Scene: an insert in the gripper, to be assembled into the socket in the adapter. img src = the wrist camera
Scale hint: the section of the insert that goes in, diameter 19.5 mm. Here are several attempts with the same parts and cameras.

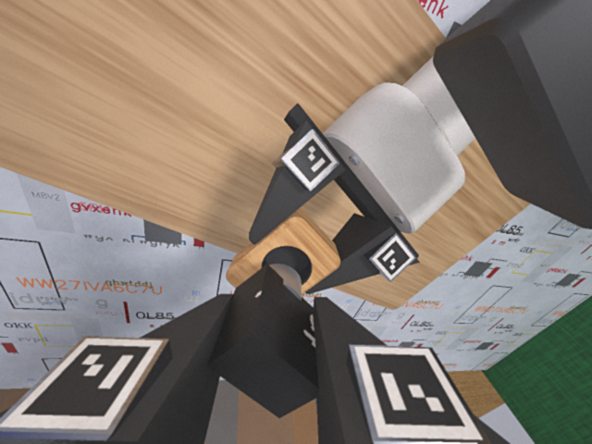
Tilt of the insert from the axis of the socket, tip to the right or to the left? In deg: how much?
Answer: 0°
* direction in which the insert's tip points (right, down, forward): [0.00, -0.37, 0.93]

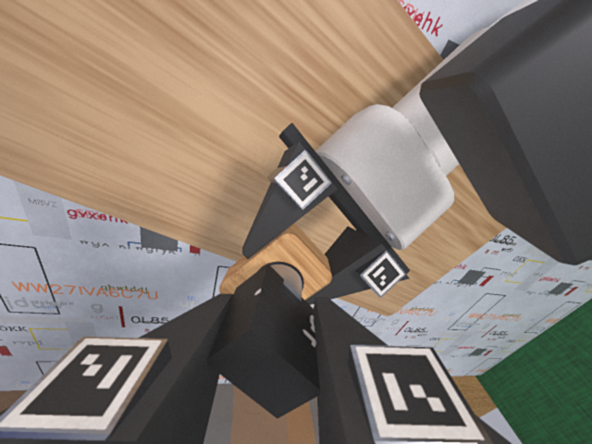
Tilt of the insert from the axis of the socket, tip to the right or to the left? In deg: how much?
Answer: right, 1°
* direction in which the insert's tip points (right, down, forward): [0.02, -0.33, 0.94]

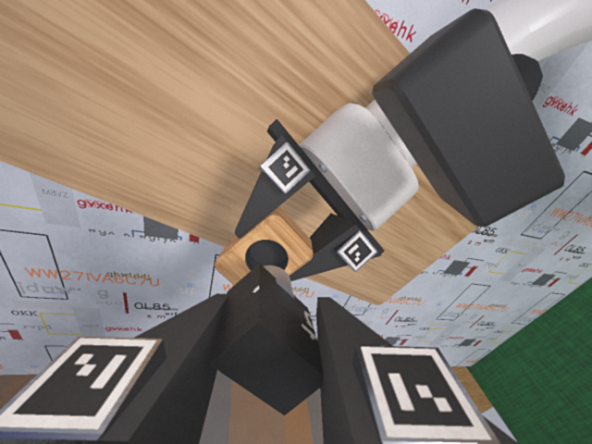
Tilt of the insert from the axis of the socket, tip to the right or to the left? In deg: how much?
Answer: left, 7°
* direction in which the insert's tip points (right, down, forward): [-0.13, -0.28, 0.95]

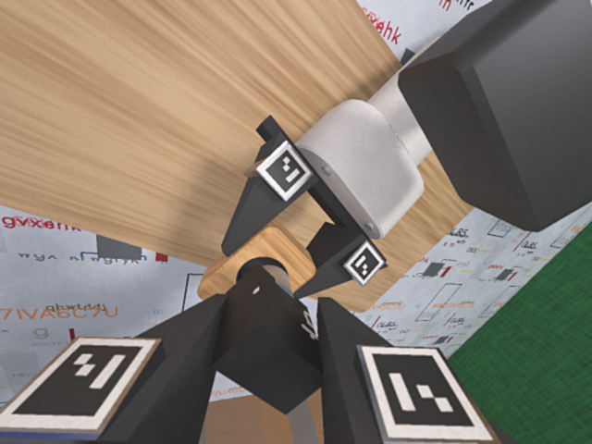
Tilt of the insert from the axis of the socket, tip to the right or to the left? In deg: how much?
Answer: left, 1°
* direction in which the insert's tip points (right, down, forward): [-0.16, -0.30, 0.94]

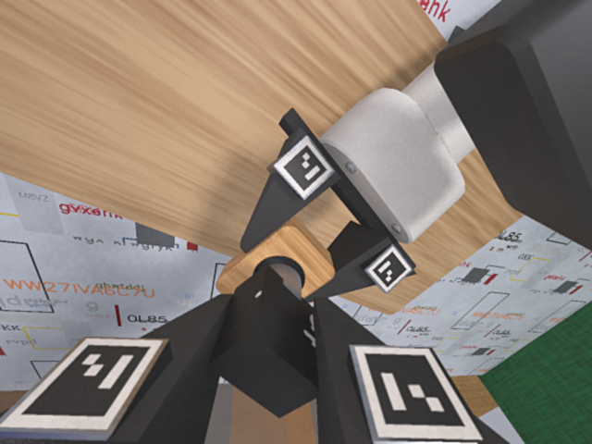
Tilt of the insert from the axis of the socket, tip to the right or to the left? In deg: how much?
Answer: 0°
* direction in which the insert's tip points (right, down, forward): [0.00, -0.37, 0.93]

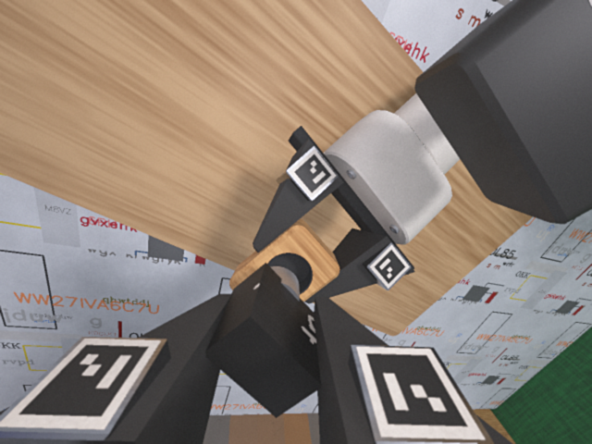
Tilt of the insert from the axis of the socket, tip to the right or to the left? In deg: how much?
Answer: 0°
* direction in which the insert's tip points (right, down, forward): [0.00, -0.25, 0.97]

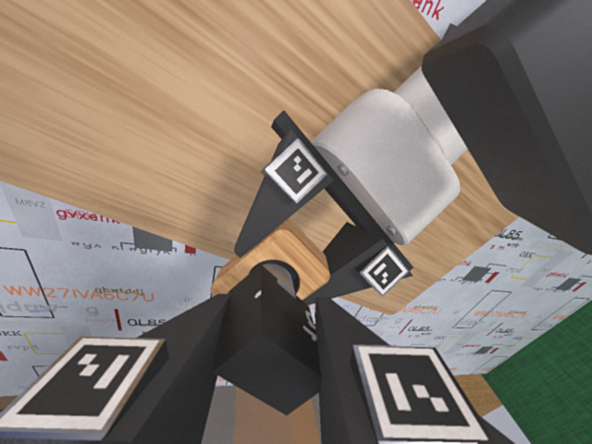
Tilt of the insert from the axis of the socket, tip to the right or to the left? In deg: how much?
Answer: left, 8°
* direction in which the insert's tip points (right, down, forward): [-0.14, -0.35, 0.92]

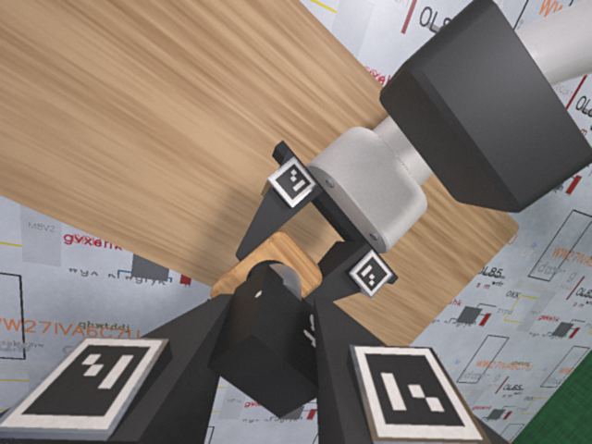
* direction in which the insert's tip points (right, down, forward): [0.00, -0.37, 0.93]
